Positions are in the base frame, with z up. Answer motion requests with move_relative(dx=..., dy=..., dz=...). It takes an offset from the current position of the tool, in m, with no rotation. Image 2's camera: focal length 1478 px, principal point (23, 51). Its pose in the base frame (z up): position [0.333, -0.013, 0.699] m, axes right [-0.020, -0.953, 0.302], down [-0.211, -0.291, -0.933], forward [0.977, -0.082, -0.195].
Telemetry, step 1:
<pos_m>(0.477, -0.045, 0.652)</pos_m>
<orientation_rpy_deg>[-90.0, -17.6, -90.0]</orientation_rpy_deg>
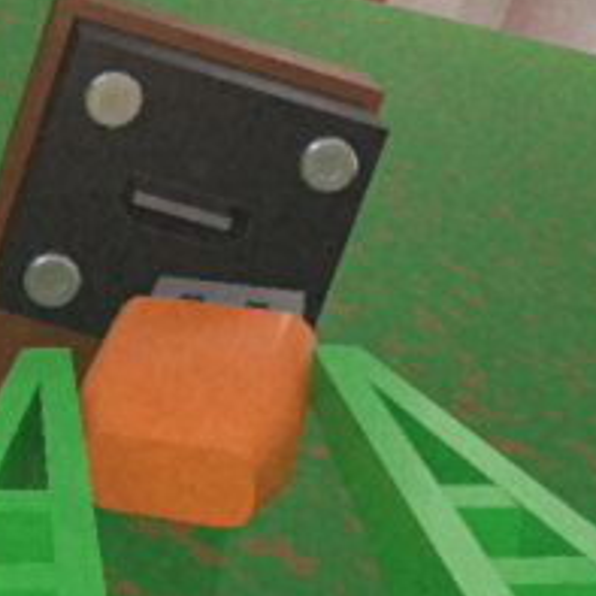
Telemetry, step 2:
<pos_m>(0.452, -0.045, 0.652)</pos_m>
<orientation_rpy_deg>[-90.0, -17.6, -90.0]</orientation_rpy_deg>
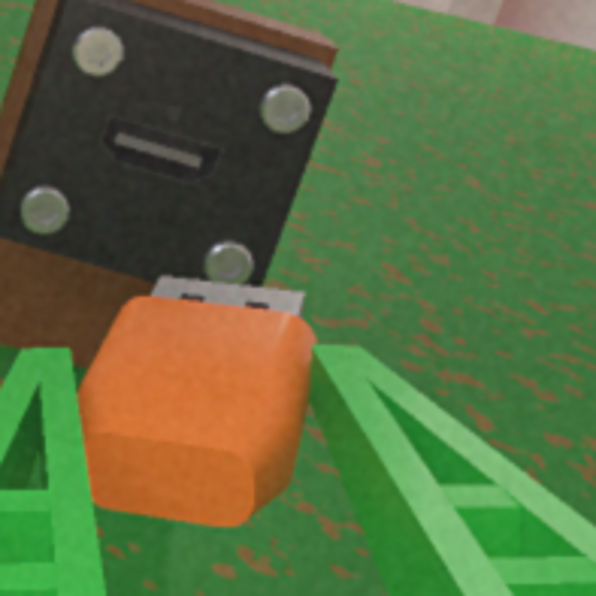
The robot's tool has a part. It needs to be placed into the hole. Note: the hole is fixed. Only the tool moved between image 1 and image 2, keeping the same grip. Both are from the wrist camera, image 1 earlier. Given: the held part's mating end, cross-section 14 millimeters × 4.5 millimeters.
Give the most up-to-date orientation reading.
[-90.0, -17.6, -90.0]
